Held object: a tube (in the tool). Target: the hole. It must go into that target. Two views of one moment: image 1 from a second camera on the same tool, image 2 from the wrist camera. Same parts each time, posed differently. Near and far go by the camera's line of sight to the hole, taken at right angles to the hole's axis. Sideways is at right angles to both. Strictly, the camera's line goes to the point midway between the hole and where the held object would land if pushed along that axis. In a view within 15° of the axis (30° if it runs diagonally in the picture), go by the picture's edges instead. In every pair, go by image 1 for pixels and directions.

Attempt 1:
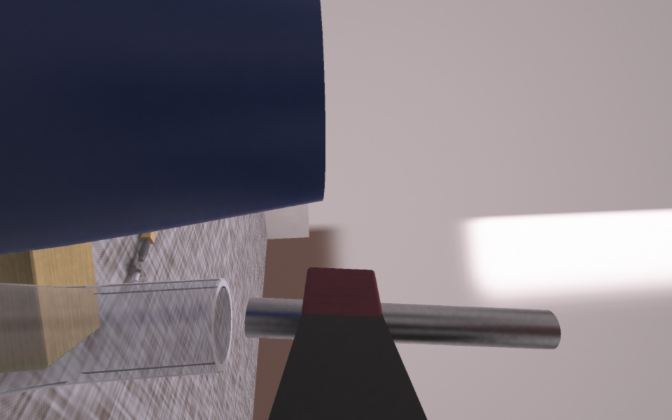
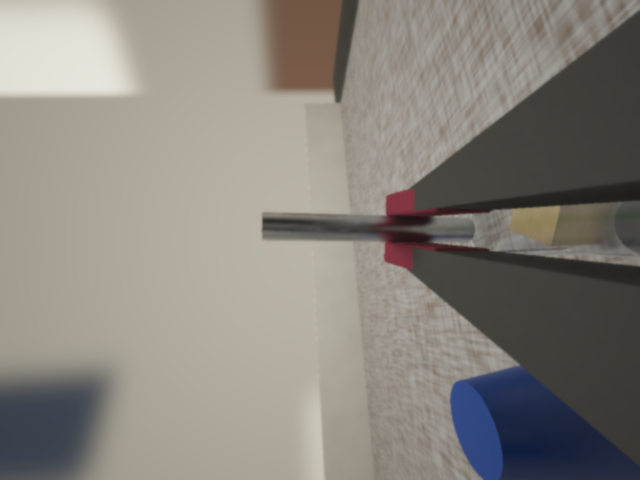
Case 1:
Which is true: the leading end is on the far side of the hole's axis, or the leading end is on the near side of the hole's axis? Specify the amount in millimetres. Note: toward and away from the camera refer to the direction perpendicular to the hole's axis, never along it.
far side, 1 mm
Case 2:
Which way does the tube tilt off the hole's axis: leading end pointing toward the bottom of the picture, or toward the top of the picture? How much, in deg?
up, 6 deg
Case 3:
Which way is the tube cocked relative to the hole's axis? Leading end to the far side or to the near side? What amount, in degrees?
far side, 2 deg
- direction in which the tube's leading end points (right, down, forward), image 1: [-1.00, -0.05, -0.02]
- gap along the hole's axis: 6 mm

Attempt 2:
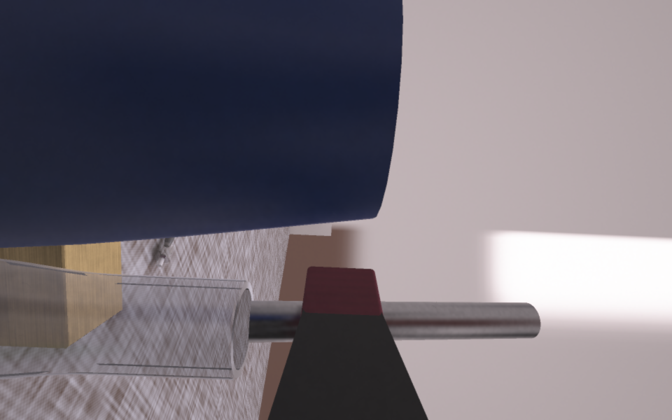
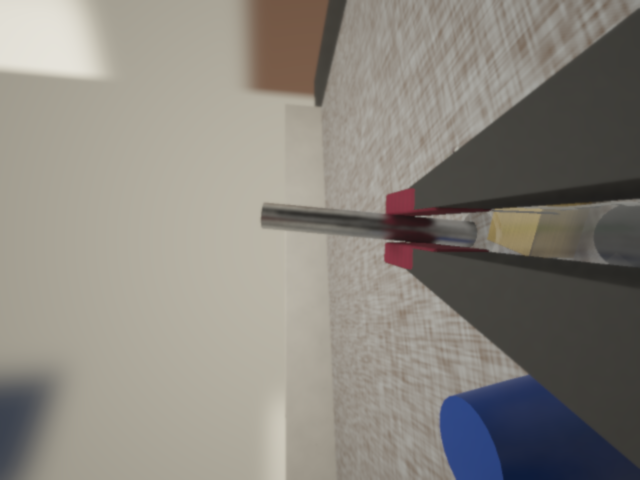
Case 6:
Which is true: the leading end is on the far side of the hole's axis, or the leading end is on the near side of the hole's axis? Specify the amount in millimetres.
far side, 2 mm
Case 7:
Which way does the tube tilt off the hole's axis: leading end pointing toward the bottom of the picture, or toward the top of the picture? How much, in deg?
down, 3 deg
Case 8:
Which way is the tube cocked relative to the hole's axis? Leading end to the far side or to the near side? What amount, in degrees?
near side, 10 deg
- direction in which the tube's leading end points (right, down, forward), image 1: [-0.98, -0.06, -0.19]
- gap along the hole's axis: 1 mm

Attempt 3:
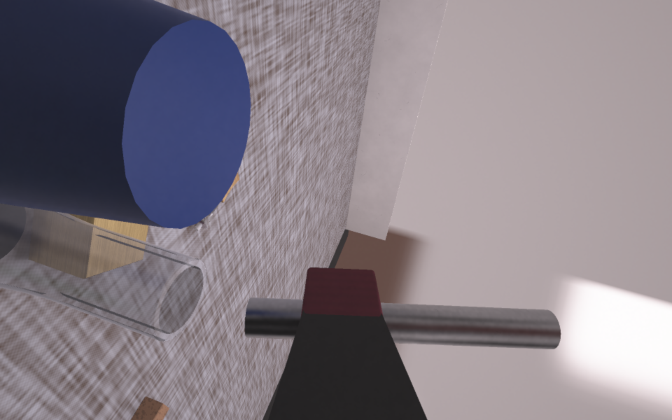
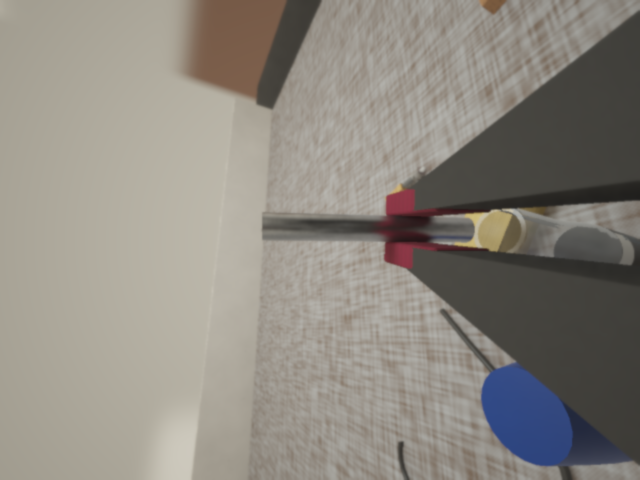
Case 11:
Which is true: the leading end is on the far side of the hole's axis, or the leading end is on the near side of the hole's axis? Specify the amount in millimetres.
near side, 2 mm
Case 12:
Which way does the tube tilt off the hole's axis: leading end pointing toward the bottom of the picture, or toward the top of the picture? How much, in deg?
down, 16 deg
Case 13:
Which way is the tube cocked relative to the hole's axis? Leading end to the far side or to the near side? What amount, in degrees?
near side, 6 deg
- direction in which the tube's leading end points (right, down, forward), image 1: [-1.00, -0.05, -0.02]
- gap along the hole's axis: 19 mm
